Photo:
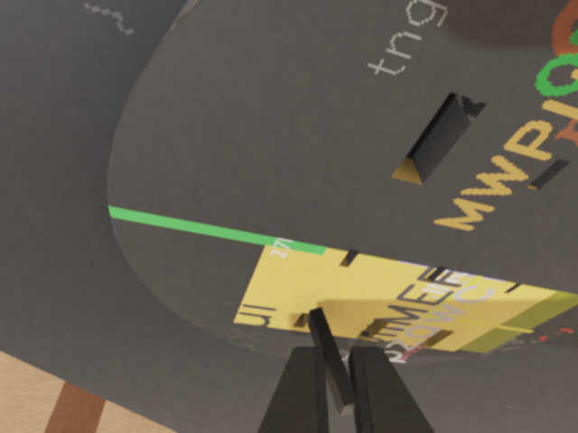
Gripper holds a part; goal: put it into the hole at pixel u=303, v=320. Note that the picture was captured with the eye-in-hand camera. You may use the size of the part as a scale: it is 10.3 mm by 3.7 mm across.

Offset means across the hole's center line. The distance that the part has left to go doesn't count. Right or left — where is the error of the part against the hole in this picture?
Right

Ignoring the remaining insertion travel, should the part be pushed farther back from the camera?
Yes.

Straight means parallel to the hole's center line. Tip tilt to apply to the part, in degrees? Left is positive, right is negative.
-17°

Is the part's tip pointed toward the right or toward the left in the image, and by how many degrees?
Toward the left, 17°

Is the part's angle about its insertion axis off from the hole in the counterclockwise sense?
Yes.
